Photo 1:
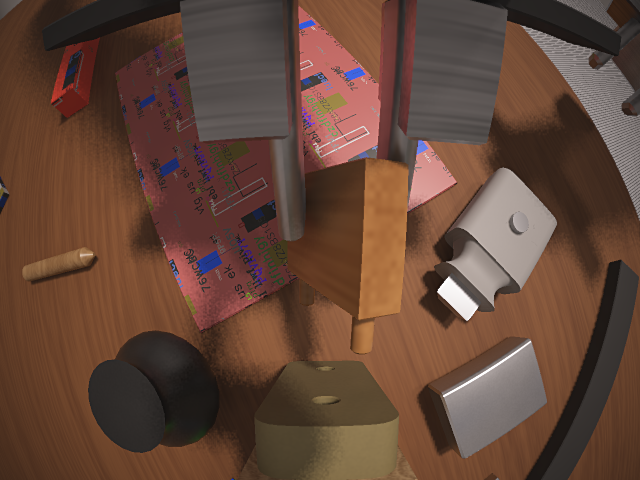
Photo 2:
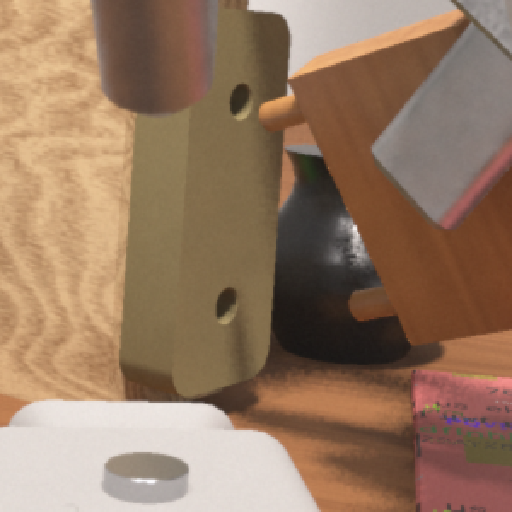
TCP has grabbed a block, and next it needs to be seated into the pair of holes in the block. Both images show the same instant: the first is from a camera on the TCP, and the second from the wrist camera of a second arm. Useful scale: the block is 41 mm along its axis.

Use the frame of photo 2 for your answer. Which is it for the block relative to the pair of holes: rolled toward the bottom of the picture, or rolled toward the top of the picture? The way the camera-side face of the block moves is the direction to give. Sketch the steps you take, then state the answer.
Across its leading end, its midline runs from (260, 105) to (361, 318)
Matched to the pair of holes, that would run from (287, 95) to (336, 335)
So it's rolled about 23° toward the bottom of the picture
Answer: down

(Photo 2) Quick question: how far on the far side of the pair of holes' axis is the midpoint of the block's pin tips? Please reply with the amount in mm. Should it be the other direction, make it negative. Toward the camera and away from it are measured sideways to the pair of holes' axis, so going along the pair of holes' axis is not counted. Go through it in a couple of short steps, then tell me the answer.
Photo 2: leading end at (311, 213), pair of holes at (234, 203)
Photo 1: leading end at (328, 323), pair of holes at (325, 381)
Let g be the gap along the axis, d the offset away from photo 2's camera, and s the offset downward in photo 2
s ≈ -0.5 mm
In photo 2 it looks 12.9 mm out along the axis: 0.81 g + 0.59 d = 12.9
In photo 1 it looks 1.0 mm across the axis (right is positive): -0.99 d + 0.16 s = 1.0
Solving: g = 16.7 mm, d = -1.1 mm
Answer: -1.1

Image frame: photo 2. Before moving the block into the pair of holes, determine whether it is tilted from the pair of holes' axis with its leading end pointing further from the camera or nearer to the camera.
further

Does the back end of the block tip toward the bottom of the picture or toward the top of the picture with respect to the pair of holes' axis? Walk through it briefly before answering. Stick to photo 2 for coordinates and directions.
Leading end at (311, 213)
10 mm back along its center line: (360, 202)
If it were straight, that would be at (363, 222)
The difference has a component of 19.7 px toward the top of the picture
At about 6.25 px/mm, that's 19.7 / 6.25 = 3.2 mm
Its back end leans asin(3.2 / 10) = 19° that way, so its leading end points toward the bottom of the picture
Answer: up

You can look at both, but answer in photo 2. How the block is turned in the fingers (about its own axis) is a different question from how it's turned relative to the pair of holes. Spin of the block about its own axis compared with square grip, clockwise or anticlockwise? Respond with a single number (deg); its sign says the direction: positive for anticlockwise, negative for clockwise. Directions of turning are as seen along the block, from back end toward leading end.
23
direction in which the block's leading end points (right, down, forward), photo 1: [-0.03, 1.00, 0.09]
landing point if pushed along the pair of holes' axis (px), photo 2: (231, 200)
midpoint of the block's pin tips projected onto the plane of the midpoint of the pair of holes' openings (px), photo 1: (329, 381)

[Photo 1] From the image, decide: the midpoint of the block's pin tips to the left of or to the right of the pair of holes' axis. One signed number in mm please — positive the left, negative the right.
-1.0

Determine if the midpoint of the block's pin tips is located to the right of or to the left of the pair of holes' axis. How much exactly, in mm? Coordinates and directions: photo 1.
right, 1.0 mm
